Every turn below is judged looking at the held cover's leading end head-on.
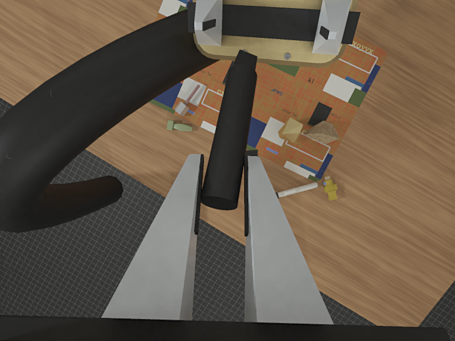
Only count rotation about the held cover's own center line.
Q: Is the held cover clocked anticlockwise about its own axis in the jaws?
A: yes
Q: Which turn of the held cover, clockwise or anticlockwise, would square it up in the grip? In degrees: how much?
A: clockwise, 17°
